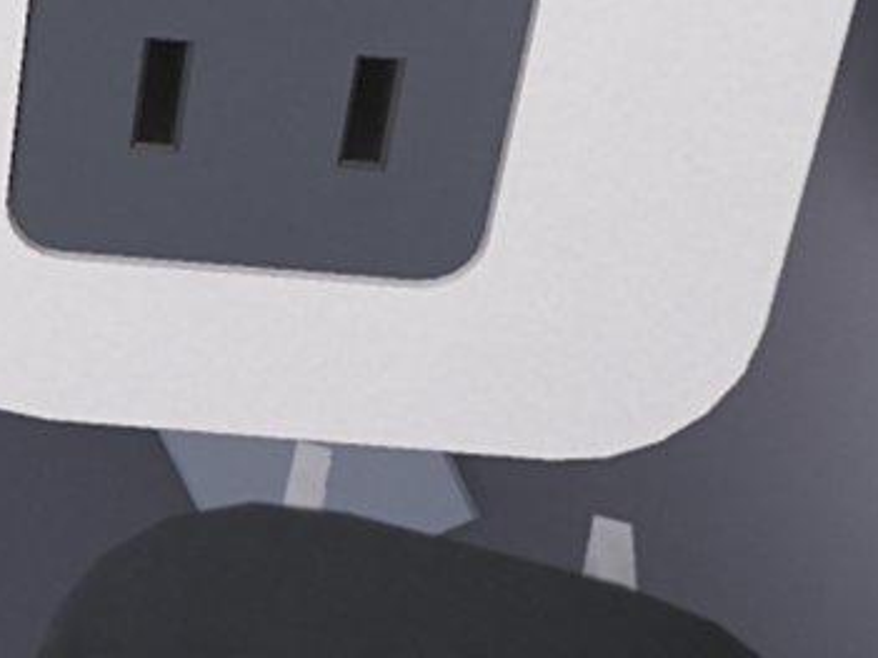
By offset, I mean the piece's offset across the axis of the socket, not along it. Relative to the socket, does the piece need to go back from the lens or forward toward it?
Forward toward the lens, 3 mm.

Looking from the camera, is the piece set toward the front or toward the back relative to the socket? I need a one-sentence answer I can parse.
It is set toward the back.

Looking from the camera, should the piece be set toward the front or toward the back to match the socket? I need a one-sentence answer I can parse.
It should be set toward the front.

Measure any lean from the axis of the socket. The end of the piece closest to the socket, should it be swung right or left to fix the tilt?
It should be swung left.

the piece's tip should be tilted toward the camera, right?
yes

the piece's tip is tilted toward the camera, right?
no

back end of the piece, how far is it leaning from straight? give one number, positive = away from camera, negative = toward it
-13°

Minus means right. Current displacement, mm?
-3 mm
